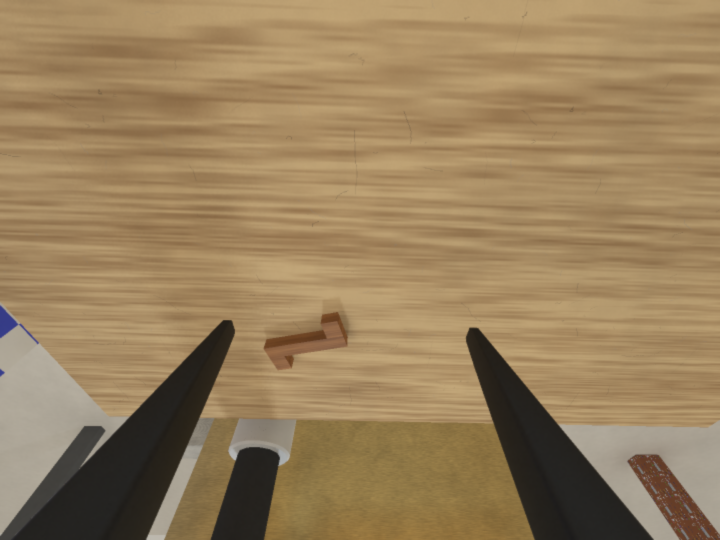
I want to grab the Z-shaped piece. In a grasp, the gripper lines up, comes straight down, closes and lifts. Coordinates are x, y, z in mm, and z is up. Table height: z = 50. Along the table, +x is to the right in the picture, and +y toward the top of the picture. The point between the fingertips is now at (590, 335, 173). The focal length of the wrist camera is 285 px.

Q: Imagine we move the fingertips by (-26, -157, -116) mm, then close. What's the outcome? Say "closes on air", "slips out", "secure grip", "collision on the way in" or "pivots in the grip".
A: collision on the way in

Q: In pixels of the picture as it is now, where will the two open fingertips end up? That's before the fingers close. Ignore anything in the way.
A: (287, 348) and (377, 350)

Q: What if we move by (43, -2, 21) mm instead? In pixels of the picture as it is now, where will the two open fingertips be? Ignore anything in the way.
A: (338, 375) and (607, 382)

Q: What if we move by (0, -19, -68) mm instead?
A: (280, 265) and (428, 271)

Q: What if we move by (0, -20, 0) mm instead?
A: (245, 356) and (457, 362)

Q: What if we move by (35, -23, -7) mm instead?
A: (327, 349) and (526, 355)

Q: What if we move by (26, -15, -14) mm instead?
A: (308, 327) and (506, 333)

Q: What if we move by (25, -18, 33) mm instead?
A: (286, 433) and (558, 439)

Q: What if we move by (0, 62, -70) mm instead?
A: (253, 123) and (451, 132)

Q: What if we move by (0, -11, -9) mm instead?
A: (247, 328) and (455, 334)
